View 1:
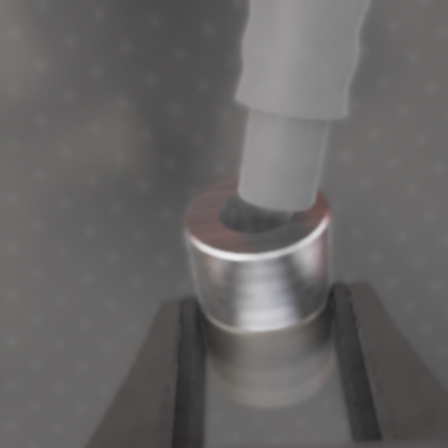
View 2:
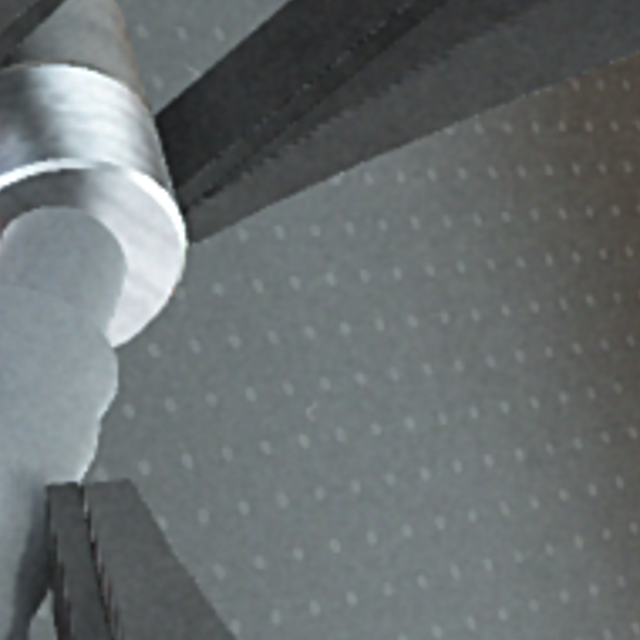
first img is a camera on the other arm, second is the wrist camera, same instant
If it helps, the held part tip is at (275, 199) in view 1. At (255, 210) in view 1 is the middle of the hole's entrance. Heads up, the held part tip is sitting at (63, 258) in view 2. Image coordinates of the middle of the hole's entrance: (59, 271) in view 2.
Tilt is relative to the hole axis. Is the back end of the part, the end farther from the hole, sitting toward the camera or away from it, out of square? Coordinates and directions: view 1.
Away from it
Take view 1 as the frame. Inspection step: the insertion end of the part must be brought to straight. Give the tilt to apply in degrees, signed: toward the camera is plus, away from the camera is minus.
-17°
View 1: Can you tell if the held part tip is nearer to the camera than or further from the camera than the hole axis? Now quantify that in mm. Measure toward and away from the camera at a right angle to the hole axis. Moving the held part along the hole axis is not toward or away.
Nearer, 2.1 mm
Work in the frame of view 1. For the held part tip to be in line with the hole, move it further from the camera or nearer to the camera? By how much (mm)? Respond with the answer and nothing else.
Further, 2.1 mm
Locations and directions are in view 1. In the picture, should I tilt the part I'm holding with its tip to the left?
No
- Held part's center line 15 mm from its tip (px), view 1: (301, 41)
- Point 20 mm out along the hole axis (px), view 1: (235, 18)
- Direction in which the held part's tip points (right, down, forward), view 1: [-0.13, 0.87, 0.47]
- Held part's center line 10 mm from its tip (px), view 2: (19, 371)
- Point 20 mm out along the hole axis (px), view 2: (105, 503)
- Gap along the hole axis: 2.6 mm
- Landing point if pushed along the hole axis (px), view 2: (58, 231)
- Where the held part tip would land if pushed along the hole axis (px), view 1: (277, 220)
